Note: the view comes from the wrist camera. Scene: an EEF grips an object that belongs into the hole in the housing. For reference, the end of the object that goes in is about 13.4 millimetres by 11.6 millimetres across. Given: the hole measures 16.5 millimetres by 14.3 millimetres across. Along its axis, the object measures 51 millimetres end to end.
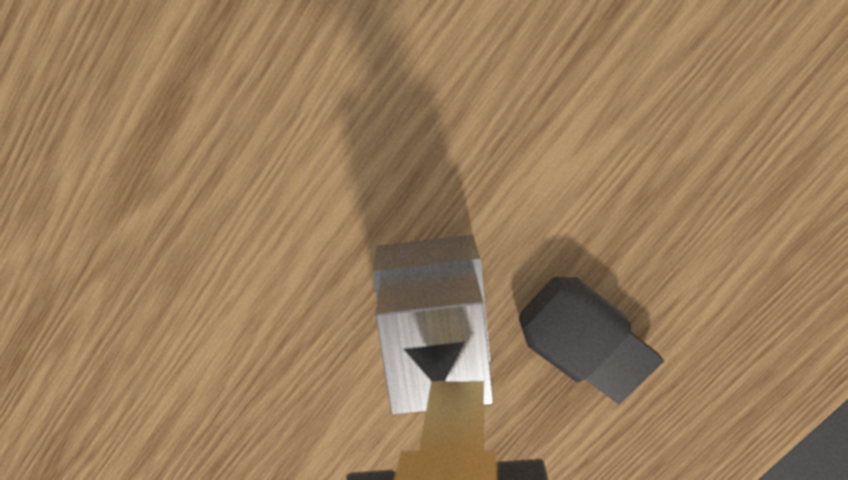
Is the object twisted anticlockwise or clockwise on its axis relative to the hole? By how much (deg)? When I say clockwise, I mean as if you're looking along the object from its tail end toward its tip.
Clockwise, 3°
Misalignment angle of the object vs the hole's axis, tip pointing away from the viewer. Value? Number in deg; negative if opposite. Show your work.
If it were straight, the object would be seen about 34° from end-on
It's seen about 30° from end-on
Its tail end leans 34 - 30 = 4° toward the viewer, so its tip points away from the viewer
Answer: 4
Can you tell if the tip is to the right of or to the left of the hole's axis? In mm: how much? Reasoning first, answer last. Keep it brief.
Tip at (458, 394), hole at (436, 360)
Gap along the axis ≈ 7.8 mm
Pushed straight in, it lands at (456, 377)
Its miss has a component of 18.4 px to the right
Scale that way ≈ 3.82 px/mm
Offset = 18.4 / 3.82 = 4.8 mm
Answer: Right, 4.8 mm
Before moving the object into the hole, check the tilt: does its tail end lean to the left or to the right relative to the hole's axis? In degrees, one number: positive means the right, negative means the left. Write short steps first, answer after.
Tip at (458, 394)
30 mm back along its center line: (452, 470)
If it were straight, that would be at (468, 478)
The difference has a component of 15.8 px to the left
At about 4.91 px/mm, that's 15.8 / 4.91 = 3.2 mm
Its tail end leans asin(3.2 / 30) = 6° that way, so its tip points to the right
Answer: -6
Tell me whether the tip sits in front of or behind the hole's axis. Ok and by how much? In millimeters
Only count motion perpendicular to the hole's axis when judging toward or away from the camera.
Behind, 5.7 mm
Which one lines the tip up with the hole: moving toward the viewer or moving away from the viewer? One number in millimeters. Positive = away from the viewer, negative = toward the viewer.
-5.7
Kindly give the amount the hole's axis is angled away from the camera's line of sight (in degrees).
31°
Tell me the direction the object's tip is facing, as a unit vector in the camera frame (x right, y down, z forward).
[0.10, -0.27, 0.96]
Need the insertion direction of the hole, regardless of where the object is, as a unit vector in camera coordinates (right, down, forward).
[-0.02, -0.33, 0.94]
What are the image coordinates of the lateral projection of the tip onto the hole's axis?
(437, 377)
